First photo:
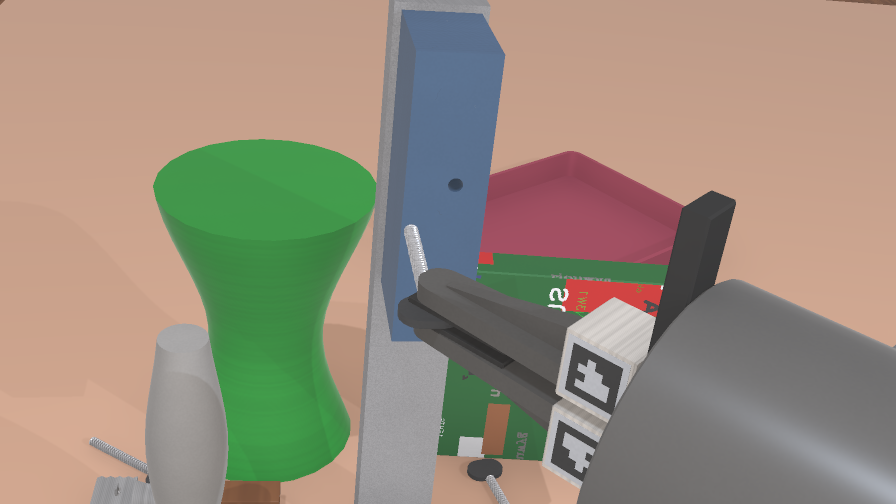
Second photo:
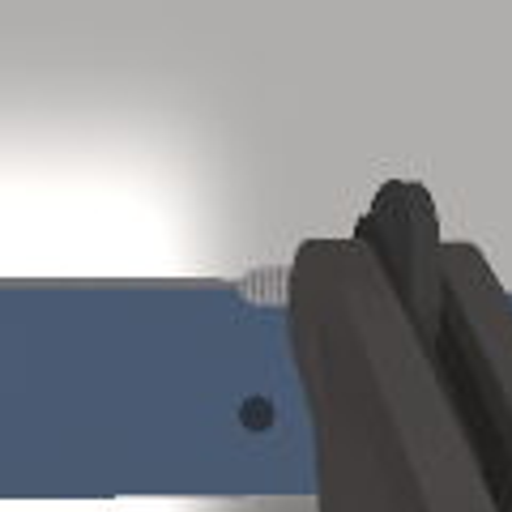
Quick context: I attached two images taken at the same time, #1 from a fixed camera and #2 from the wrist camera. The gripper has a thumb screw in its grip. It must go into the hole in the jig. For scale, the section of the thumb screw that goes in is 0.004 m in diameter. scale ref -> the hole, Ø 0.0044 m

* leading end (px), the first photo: x=410, y=230
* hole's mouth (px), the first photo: x=455, y=185
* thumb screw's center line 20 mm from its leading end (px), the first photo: x=420, y=269
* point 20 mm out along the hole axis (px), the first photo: x=467, y=219
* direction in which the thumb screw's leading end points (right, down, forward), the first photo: [-0.15, -0.51, 0.85]
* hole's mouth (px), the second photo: x=257, y=414
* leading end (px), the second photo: x=256, y=286
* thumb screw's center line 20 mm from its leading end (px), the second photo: x=320, y=282
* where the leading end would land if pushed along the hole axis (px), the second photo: x=212, y=290
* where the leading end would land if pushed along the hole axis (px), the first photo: x=404, y=201

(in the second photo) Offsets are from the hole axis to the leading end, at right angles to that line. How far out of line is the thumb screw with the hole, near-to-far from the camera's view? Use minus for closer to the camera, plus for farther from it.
-6 mm

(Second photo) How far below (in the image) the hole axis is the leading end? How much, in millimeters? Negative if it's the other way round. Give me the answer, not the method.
-14

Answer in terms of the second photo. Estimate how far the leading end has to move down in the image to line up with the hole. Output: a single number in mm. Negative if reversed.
+14

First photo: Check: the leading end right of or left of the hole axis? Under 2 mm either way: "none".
left

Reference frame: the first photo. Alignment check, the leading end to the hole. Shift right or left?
right
